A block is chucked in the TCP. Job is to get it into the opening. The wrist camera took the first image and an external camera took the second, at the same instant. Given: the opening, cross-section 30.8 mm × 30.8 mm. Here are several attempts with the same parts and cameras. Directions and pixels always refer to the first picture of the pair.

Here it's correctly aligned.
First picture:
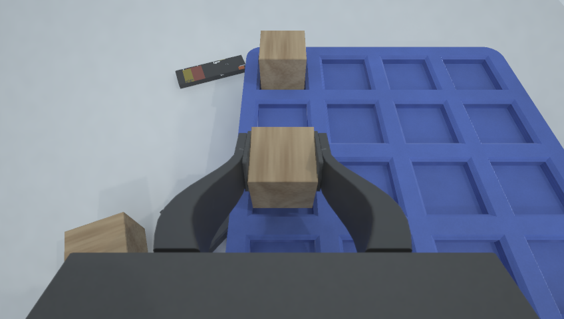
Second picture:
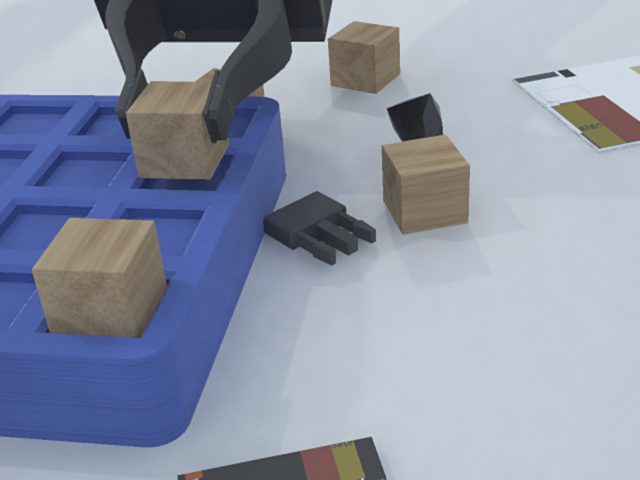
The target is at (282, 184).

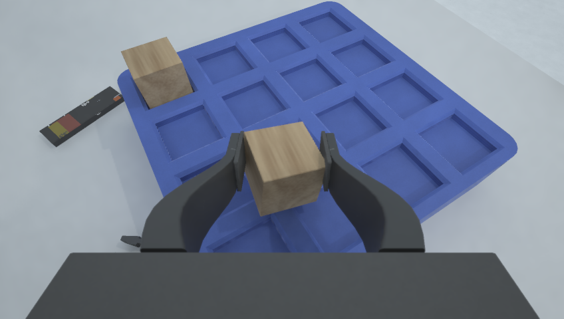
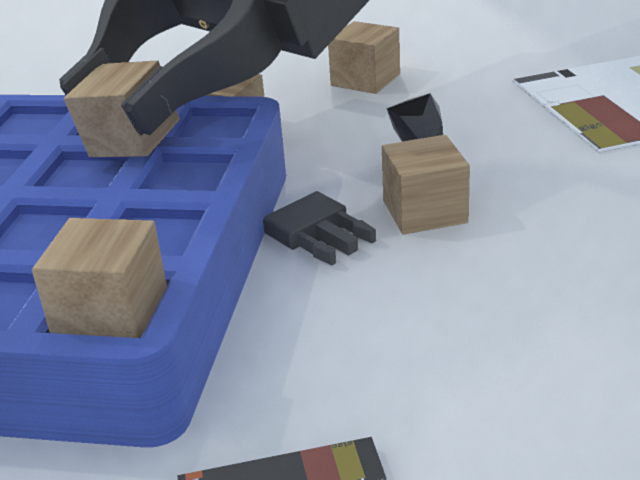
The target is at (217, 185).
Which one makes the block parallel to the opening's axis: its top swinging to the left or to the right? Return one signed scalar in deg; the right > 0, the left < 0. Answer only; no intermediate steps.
-8

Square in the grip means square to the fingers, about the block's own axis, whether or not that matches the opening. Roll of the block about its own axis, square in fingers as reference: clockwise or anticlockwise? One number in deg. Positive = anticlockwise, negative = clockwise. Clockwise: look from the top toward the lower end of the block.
20

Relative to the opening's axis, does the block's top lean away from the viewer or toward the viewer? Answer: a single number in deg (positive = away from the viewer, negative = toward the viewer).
6

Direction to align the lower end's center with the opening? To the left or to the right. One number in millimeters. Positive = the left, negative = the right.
30.3

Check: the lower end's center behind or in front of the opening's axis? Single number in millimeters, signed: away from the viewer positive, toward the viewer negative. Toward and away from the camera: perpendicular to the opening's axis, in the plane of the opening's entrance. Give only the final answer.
-9.7

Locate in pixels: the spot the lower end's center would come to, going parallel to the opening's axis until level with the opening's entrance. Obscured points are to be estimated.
(279, 188)

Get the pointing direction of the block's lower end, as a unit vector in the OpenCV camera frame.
[-0.10, 0.64, 0.76]
